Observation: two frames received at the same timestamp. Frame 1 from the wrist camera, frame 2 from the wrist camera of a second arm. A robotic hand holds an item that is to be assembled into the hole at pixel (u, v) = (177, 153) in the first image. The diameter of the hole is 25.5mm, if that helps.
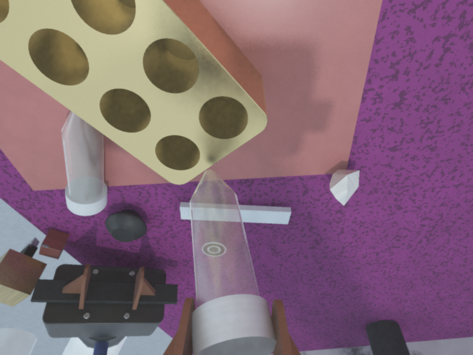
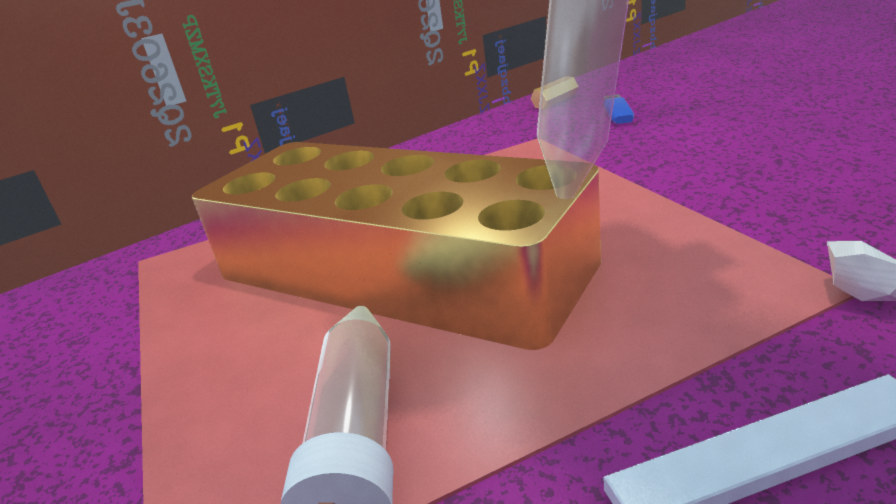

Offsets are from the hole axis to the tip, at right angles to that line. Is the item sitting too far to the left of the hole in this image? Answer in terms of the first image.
No
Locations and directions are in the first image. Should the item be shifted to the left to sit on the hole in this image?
Yes
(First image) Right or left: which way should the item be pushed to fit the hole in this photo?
It should be pushed to the left.
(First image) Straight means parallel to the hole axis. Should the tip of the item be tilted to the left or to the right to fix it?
The tip should be tilted to the right.
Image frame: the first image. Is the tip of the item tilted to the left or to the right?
The tip is tilted to the left.
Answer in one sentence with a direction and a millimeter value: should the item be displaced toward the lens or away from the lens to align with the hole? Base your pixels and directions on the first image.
It should be displaced 5.1 mm toward the lens.
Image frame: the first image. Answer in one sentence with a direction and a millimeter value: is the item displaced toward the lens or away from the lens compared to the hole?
It is displaced 5.1 mm away from the lens.
